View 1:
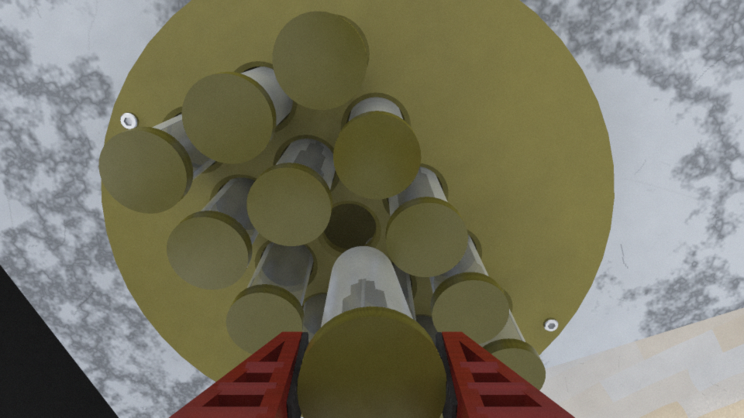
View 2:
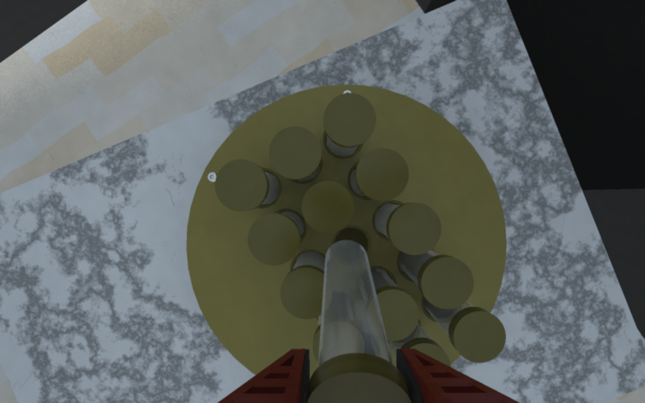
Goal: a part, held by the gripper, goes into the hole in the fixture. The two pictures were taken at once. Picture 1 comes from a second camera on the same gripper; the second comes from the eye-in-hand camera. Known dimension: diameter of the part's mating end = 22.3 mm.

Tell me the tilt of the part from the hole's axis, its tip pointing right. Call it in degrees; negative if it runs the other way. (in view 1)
-1

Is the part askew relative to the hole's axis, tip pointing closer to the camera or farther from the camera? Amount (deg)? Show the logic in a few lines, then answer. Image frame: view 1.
If it were straight, the part would be seen about 29° from end-on
It's seen about 14° from end-on
Its tail end leans 29 - 14 = 15° closer to the camera, so its tip points farther from the camera
Answer: 15° farther
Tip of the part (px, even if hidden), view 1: (362,276)
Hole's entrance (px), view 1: (348,231)
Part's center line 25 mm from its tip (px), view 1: (364,297)
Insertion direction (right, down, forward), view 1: [0.00, -0.36, 0.93]
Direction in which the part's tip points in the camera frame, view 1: [-0.04, -0.10, 0.99]
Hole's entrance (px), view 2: (351,245)
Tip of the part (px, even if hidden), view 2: (346,258)
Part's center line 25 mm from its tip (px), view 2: (348,285)
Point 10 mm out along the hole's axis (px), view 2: (353,248)
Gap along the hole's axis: 39.1 mm
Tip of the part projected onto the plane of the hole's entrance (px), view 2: (341,245)
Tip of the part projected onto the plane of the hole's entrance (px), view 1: (364,231)

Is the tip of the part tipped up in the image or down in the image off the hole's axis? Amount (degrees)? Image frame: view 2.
15° up

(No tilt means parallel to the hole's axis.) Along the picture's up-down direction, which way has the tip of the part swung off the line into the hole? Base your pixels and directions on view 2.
Upward
